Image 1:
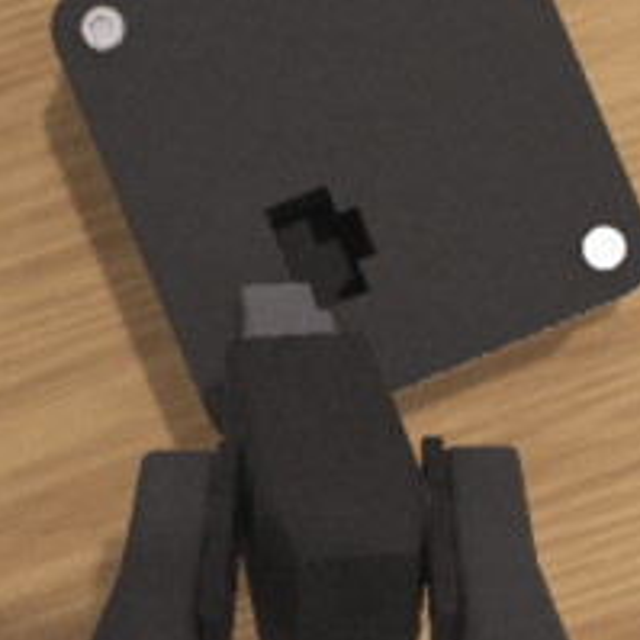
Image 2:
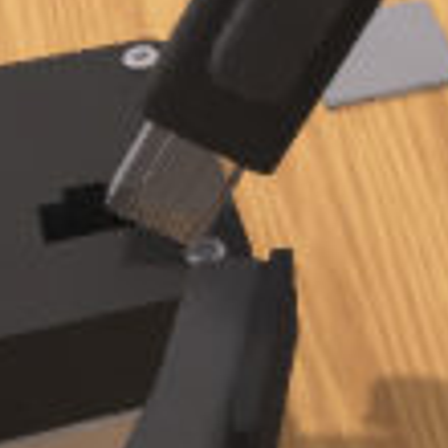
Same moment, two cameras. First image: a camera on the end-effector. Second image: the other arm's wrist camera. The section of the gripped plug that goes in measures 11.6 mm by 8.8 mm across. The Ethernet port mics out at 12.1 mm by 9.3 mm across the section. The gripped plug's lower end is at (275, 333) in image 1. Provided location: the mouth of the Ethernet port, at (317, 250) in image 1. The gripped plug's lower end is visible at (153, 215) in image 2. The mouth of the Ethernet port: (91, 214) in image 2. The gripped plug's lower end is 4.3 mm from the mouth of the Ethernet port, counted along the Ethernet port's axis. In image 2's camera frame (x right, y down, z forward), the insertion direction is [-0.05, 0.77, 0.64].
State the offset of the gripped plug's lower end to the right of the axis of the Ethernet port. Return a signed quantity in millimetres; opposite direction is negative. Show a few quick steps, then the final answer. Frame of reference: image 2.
Tip at (153, 215), Ethernet port at (91, 214)
Gap along the axis ≈ 4.3 mm
Pushed straight in, it lands at (157, 241)
Its miss has a component of 61.0 px right
Scale that way ≈ 8.59 px/mm
Offset = 61.0 / 8.59 = 7.1 mm
Final answer: 7.1
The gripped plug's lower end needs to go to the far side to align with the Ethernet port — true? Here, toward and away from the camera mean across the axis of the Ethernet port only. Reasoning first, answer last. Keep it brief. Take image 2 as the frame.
Tip at (153, 215), Ethernet port at (91, 214)
Gap along the axis ≈ 4.3 mm
Pushed straight in, it lands at (157, 241)
Its miss has a component of 37.1 px to the near side
Scale that way ≈ 5.58 px/mm
Offset = 37.1 / 5.58 = 6.6 mm
Final answer: Yes
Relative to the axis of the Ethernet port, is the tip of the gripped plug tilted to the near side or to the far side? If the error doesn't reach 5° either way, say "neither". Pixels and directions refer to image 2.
neither
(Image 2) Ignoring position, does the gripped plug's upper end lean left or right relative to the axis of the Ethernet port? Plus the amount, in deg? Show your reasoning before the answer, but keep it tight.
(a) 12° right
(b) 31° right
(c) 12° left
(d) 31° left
Tip at (153, 215)
10 mm back along its center line: (191, 152)
If it were straight, that would be at (145, 150)
The difference has a component of 46.4 px right
At about 8.91 px/mm, that's 46.4 / 8.91 = 5.2 mm
Its upper end leans asin(5.2 / 10) = 31° that way, so its tip points left
Final answer: b
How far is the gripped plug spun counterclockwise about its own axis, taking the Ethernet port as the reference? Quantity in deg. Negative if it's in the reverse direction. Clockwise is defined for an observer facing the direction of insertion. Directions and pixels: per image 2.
-22
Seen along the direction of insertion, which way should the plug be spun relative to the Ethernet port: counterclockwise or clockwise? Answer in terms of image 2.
It should be spun counterclockwise.
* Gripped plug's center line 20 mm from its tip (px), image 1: (304, 436)
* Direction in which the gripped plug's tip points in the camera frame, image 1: [-0.20, -0.46, 0.86]
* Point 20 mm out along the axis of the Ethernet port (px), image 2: (69, 85)
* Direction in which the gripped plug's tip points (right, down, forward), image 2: [-0.53, 0.75, 0.40]
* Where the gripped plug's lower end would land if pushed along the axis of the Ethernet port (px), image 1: (277, 334)
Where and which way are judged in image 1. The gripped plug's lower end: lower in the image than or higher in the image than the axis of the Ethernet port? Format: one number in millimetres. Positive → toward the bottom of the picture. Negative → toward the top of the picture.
8.8
